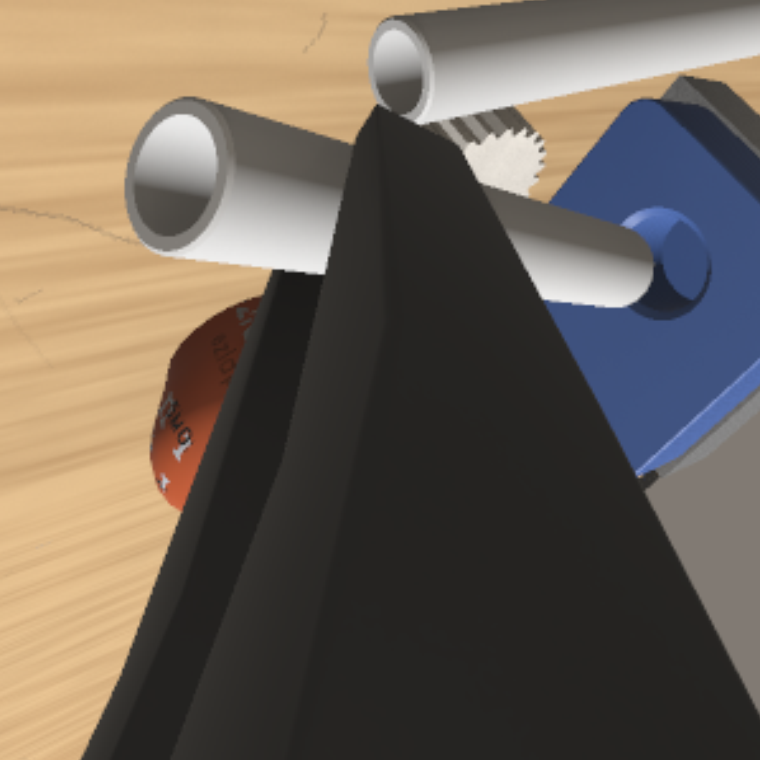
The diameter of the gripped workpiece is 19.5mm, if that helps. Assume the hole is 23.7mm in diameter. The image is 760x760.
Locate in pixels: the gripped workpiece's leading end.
(614, 266)
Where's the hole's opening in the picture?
(657, 263)
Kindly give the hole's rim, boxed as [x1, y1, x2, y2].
[615, 216, 703, 312]
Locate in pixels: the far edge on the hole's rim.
(616, 269)
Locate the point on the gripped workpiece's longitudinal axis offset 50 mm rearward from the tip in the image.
(511, 245)
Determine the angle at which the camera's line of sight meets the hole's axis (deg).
28.6 deg
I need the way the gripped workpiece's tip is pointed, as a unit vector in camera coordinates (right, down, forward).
[0.57, 0.12, 0.81]
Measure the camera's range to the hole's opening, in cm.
23.2 cm
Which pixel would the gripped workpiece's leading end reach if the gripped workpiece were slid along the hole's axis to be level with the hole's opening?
(642, 262)
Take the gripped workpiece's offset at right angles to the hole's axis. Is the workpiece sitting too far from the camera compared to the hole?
Yes
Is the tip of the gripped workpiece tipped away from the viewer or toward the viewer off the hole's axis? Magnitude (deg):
Away, 9.1 deg
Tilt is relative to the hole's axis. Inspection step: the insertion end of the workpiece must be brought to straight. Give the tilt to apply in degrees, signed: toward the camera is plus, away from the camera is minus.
9.1°
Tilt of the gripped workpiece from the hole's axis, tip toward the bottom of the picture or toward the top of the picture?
Down
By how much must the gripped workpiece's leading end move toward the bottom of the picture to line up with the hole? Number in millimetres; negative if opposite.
0.8
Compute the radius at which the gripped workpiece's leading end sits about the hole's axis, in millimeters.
4.2 mm
